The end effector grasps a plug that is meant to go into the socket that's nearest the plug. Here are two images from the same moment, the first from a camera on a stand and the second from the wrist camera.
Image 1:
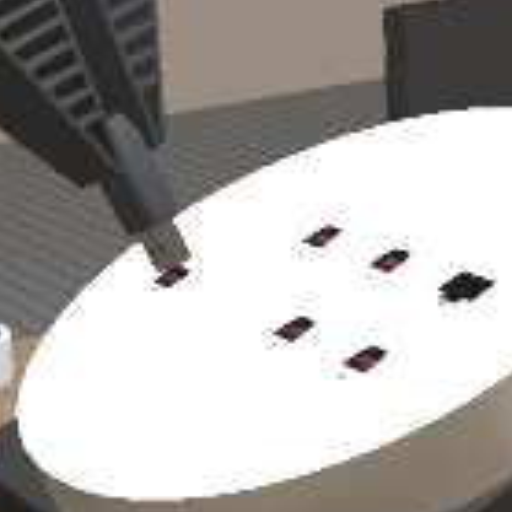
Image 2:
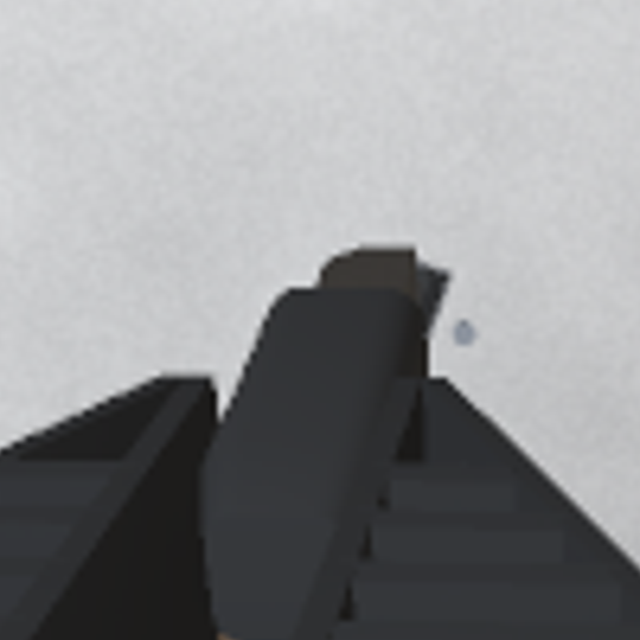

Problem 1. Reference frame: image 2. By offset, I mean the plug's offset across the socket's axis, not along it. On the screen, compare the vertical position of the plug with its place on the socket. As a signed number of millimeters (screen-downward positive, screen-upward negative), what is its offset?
-2.0 mm
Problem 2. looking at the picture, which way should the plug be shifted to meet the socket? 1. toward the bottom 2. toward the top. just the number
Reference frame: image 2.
1
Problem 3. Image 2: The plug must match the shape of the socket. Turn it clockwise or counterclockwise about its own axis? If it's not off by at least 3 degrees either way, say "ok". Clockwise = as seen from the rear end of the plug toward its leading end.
clockwise
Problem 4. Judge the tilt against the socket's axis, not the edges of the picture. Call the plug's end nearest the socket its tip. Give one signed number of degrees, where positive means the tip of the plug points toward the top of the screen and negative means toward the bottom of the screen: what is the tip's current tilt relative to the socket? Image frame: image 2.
13
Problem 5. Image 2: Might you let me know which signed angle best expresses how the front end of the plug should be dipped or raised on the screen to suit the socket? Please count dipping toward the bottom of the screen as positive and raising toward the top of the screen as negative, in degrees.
+13°
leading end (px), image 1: [176, 264]
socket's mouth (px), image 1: [172, 276]
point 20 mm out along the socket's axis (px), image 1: [139, 211]
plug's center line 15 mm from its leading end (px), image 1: [148, 212]
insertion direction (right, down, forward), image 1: [0.46, 0.80, 0.38]
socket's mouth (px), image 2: [387, 307]
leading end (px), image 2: [373, 291]
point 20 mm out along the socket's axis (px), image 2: [393, 371]
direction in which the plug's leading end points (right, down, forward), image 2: [0.02, -0.50, 0.87]
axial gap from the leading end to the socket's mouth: 2.9 mm
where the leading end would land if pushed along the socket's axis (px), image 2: [372, 283]
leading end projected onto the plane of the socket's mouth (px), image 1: [181, 273]
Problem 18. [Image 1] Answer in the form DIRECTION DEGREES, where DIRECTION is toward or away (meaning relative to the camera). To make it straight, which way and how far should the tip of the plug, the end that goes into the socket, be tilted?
away 16
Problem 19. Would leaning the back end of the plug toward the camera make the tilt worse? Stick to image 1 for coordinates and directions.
No
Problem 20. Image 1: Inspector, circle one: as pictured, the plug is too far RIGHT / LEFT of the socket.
Right
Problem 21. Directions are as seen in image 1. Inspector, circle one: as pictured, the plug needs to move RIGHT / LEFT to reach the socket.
Left
